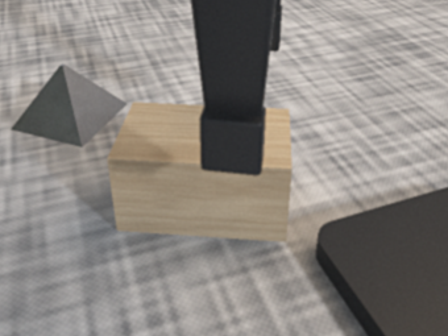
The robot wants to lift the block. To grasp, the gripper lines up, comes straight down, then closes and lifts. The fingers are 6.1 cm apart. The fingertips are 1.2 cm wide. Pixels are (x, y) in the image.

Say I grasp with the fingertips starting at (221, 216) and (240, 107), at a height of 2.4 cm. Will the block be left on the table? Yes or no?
No
